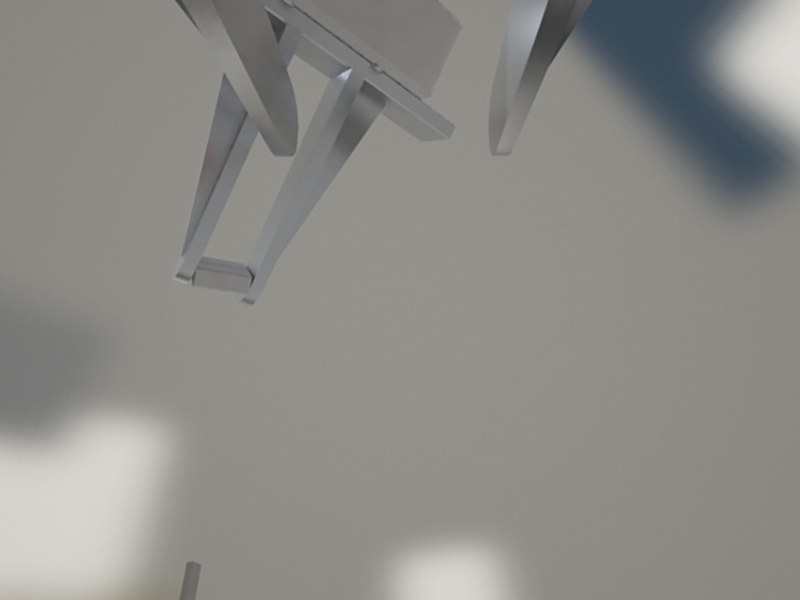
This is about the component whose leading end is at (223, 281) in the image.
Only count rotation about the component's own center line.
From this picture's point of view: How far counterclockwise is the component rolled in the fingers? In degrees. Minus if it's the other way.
12
